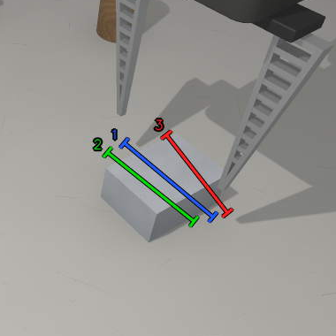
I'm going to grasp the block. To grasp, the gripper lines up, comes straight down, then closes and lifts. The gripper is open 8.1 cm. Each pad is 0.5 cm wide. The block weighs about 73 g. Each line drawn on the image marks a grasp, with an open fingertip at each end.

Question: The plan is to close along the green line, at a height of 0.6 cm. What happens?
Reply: It's held firmly, and lifts cleanly.
